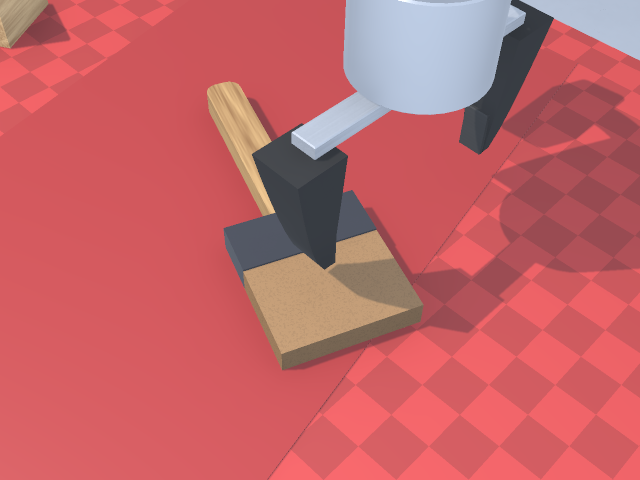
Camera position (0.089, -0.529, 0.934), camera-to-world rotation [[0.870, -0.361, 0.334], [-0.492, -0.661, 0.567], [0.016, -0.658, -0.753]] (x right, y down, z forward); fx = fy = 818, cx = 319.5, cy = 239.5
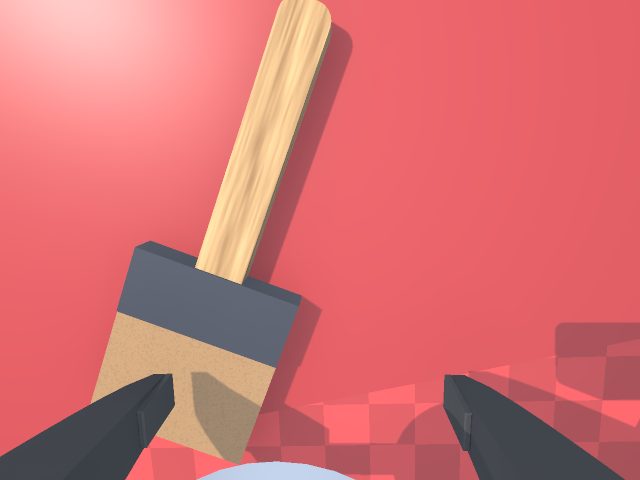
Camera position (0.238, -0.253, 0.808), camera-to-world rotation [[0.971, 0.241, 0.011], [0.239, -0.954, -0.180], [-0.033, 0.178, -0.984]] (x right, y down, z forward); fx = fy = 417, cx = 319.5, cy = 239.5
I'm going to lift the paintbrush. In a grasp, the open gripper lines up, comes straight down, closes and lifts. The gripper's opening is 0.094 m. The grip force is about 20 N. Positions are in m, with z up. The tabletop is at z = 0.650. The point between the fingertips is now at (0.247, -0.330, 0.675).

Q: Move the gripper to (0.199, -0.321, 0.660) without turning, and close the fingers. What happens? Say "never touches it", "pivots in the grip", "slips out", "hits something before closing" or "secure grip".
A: secure grip

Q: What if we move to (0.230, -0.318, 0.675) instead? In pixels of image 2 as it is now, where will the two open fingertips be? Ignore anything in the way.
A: (132, 346) and (405, 346)

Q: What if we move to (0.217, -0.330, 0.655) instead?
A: (118, 345) and (355, 345)

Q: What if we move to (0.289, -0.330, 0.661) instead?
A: (292, 395) and (540, 396)

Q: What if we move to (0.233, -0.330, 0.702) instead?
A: (88, 426) and (417, 429)
